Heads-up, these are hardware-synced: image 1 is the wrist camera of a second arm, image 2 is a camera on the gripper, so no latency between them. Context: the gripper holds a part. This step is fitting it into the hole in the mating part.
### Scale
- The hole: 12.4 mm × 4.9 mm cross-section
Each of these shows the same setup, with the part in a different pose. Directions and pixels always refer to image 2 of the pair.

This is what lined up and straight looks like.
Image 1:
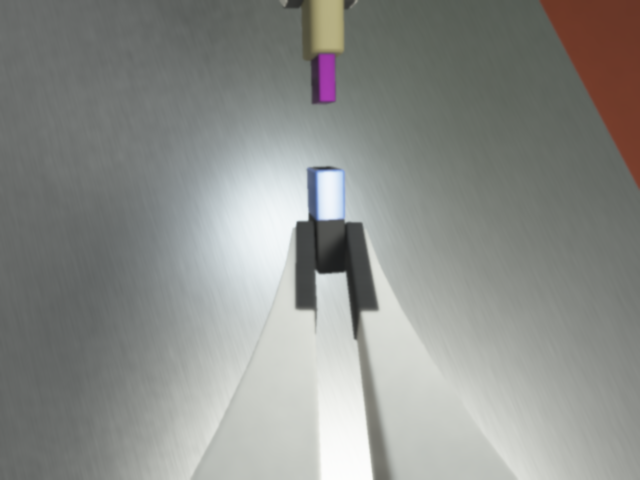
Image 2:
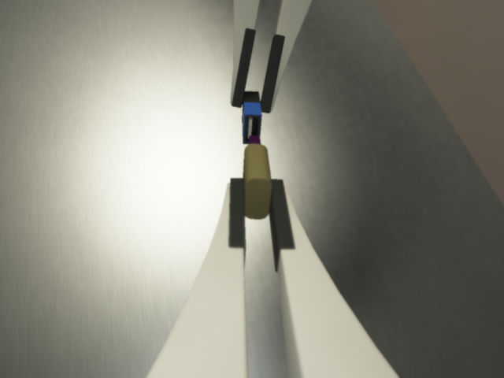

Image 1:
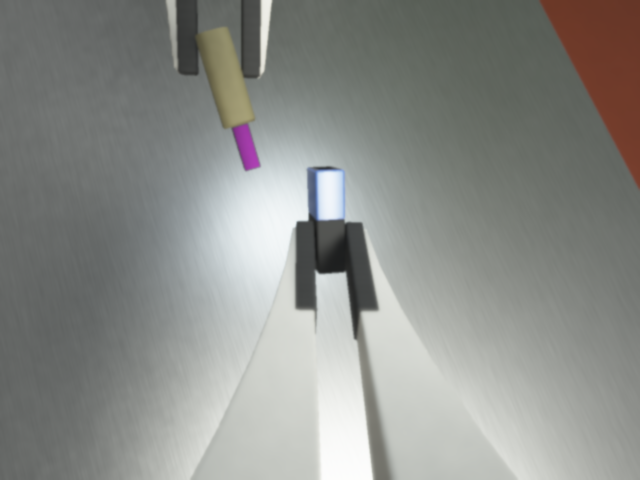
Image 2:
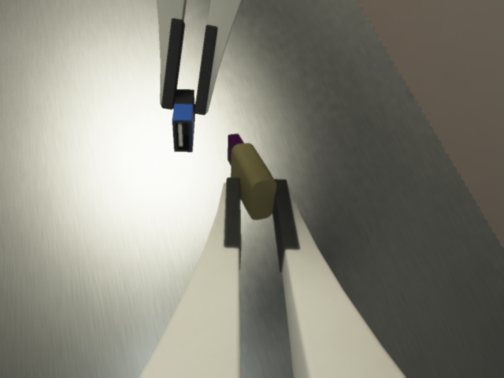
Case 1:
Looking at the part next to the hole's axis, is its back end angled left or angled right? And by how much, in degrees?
right, 14°
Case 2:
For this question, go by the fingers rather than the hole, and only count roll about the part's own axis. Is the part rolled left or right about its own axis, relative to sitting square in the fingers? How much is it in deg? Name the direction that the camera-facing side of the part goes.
0°
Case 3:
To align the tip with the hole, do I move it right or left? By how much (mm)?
left, 19.9 mm
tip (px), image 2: (232, 146)
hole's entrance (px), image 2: (182, 136)

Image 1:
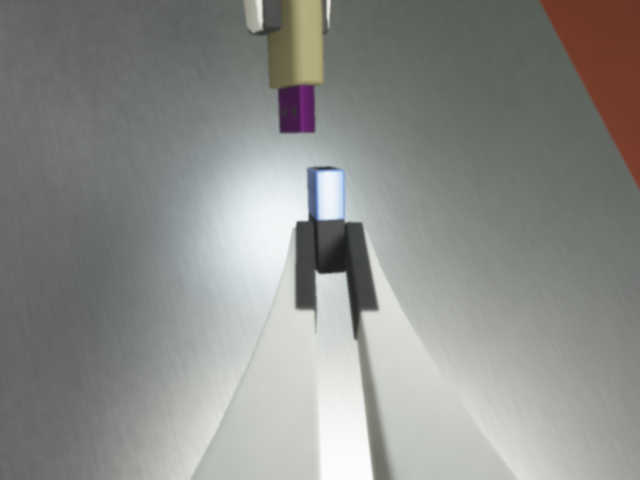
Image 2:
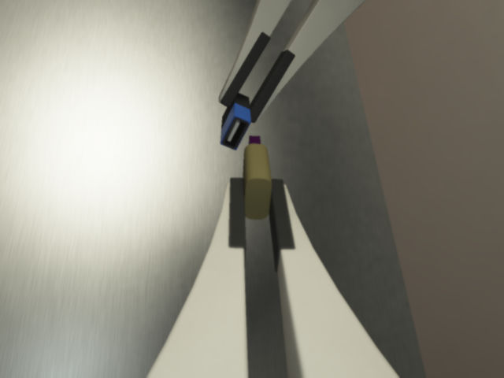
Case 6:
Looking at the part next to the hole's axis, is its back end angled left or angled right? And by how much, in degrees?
0°
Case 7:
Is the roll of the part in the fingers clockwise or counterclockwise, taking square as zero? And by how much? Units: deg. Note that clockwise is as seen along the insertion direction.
0°
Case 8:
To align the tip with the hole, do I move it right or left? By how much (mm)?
left, 7.4 mm
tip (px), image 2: (253, 148)
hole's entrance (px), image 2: (235, 133)

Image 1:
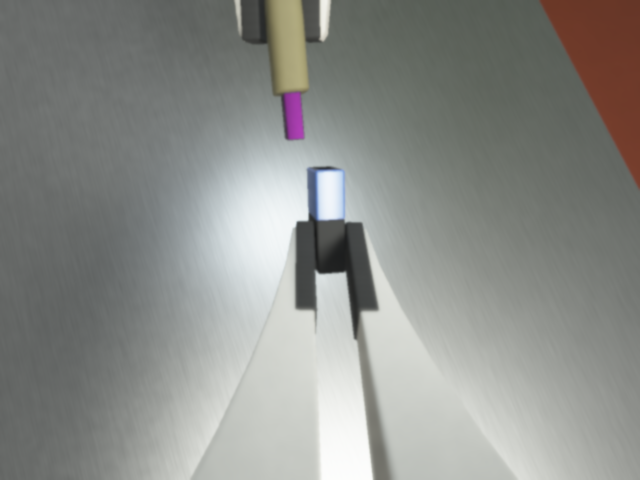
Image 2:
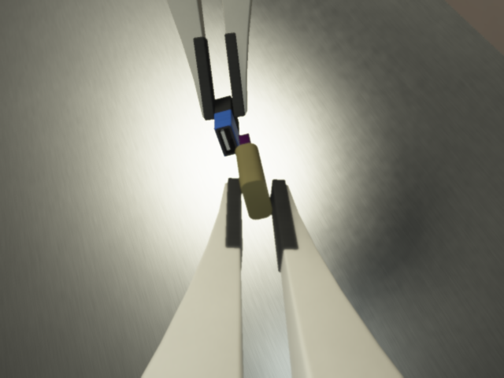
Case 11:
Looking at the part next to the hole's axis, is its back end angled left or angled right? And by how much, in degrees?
right, 3°
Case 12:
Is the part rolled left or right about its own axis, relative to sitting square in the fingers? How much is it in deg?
left, 15°
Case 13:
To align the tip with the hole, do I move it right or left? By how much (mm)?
left, 7.9 mm
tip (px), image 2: (246, 146)
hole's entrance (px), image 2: (227, 141)
